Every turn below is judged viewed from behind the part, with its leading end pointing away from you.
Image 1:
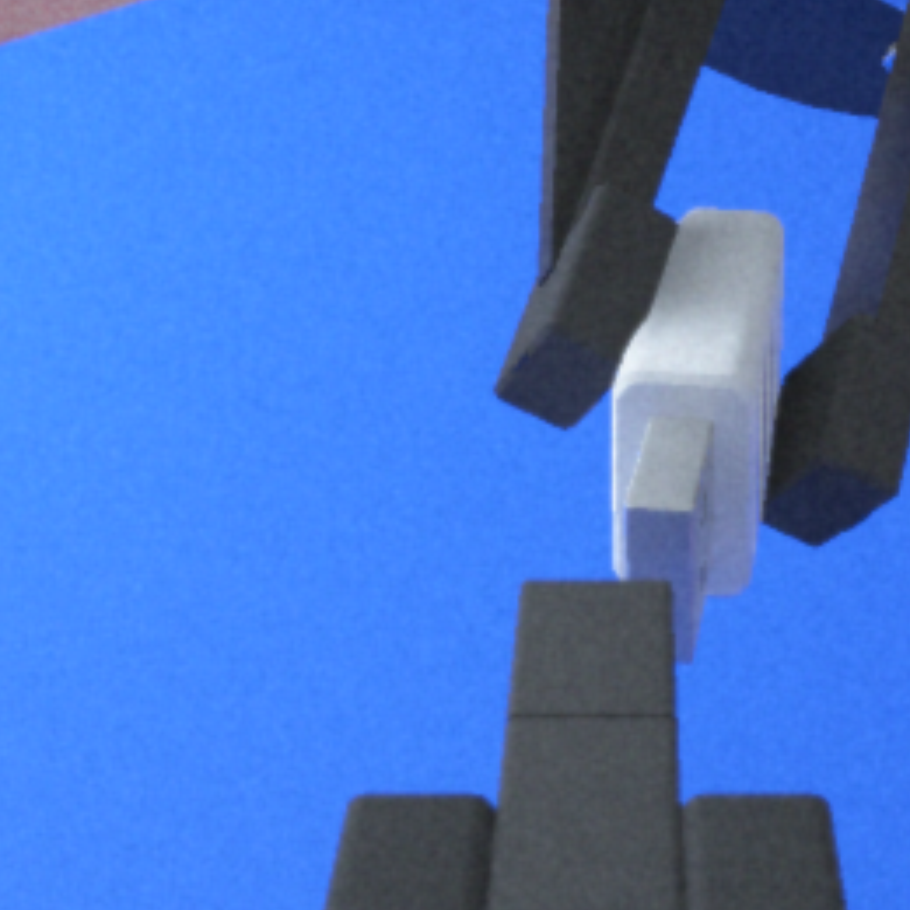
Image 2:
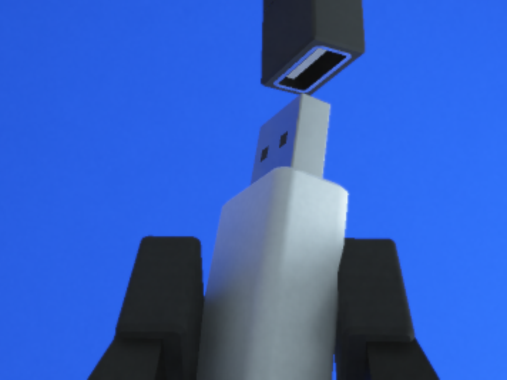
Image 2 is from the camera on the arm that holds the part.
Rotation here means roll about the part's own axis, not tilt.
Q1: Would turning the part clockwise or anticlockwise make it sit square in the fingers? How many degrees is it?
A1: 29° anticlockwise
